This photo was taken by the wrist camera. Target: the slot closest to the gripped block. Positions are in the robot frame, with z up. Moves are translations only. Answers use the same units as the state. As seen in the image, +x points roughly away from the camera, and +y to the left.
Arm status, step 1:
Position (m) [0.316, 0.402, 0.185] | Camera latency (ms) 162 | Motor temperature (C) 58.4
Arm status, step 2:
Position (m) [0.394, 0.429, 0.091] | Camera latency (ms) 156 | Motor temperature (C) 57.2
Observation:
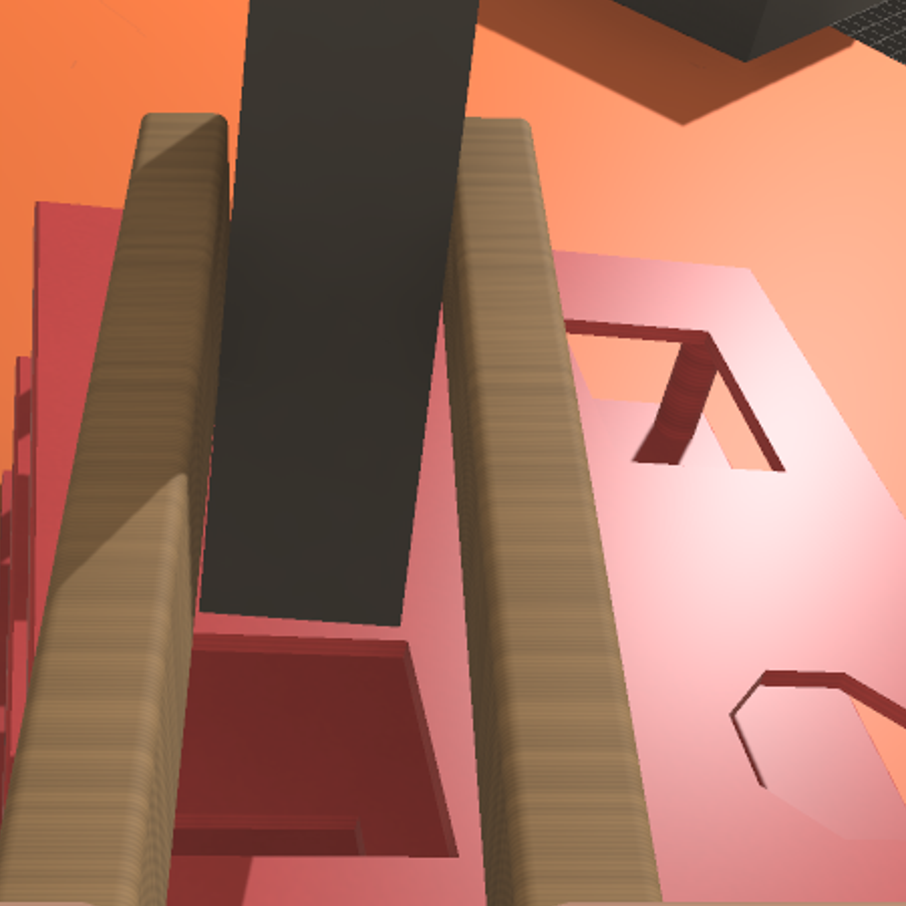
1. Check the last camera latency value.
156 ms
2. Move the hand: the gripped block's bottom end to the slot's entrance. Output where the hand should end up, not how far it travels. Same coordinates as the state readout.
[0.387, 0.427, 0.081]
